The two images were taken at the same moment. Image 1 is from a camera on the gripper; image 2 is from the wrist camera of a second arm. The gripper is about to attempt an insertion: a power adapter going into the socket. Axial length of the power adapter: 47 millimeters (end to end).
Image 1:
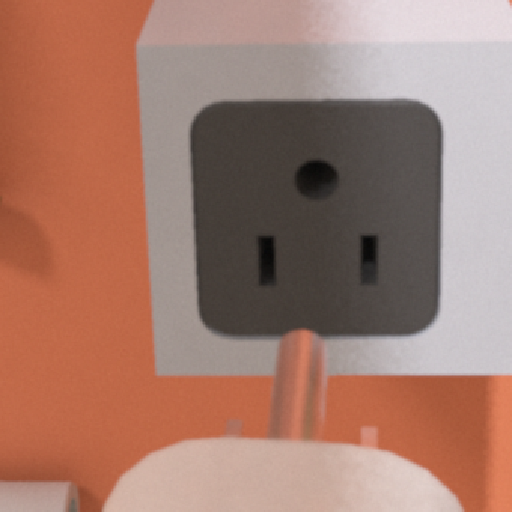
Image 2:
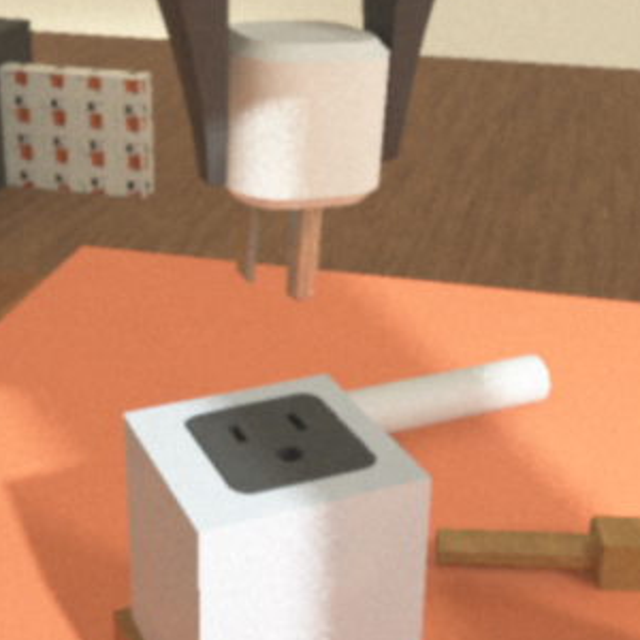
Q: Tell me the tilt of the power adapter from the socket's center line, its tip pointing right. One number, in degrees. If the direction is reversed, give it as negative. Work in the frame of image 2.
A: -3
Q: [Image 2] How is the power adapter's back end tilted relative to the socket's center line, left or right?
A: Right
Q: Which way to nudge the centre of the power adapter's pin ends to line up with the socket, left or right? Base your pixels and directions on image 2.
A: Left
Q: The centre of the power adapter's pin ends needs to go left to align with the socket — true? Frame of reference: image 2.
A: Yes
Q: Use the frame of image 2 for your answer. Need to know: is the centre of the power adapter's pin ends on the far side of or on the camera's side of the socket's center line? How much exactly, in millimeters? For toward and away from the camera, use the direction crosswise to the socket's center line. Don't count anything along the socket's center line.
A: 1 mm to the far side
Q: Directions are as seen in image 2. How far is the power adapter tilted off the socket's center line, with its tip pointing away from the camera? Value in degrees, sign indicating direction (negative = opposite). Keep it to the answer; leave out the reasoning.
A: -1
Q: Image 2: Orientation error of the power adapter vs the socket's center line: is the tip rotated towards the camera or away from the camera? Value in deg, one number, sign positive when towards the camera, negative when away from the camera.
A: +1
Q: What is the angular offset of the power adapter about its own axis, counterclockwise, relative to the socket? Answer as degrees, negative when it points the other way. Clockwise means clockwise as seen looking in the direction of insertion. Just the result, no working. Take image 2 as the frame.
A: -1
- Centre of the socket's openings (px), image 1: (317, 223)
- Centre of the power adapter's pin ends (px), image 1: (302, 402)
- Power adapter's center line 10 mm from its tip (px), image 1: (295, 480)
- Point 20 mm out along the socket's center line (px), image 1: (318, 320)
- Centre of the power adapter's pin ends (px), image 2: (286, 284)
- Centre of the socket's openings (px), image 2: (277, 439)
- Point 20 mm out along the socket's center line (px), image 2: (278, 348)
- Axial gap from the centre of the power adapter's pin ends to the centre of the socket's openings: 33 mm
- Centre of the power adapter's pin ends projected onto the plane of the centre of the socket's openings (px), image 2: (284, 437)
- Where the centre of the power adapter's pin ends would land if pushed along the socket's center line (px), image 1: (303, 224)
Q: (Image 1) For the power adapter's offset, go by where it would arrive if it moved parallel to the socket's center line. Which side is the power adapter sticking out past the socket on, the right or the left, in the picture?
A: left
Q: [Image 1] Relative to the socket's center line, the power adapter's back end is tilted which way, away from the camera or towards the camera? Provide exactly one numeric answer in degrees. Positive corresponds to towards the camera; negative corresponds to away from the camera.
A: 0
